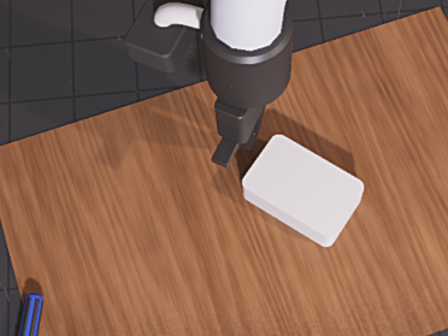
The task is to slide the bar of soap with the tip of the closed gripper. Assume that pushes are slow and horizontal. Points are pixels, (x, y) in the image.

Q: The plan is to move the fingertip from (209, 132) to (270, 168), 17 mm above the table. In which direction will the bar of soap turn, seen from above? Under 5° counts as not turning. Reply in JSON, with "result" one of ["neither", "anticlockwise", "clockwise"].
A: {"result": "neither"}
